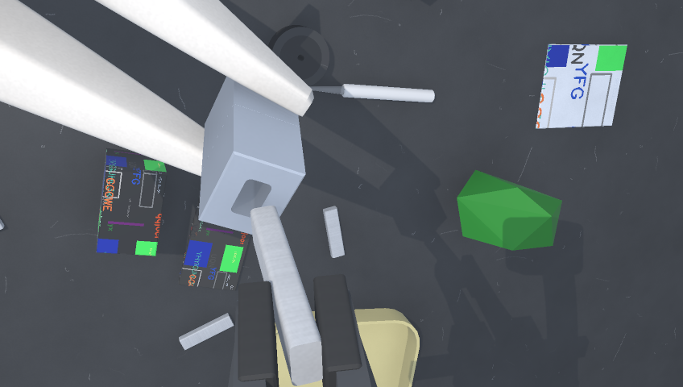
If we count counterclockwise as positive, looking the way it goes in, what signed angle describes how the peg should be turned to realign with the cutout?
-27°
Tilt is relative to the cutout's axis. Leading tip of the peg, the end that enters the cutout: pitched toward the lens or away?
Away
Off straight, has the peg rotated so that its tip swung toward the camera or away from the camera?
Away from the camera
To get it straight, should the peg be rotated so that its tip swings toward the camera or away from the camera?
Toward the camera
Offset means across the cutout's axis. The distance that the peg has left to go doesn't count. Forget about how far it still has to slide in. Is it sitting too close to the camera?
No
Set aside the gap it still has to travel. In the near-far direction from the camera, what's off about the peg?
It's too far from the camera.
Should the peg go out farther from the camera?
No
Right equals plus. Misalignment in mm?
3 mm
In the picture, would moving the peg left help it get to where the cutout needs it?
Yes
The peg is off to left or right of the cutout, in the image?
Right
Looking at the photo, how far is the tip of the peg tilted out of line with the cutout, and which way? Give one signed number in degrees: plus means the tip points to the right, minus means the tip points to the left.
-9°
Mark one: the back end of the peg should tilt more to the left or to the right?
left
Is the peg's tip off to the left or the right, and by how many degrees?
The left, 9°
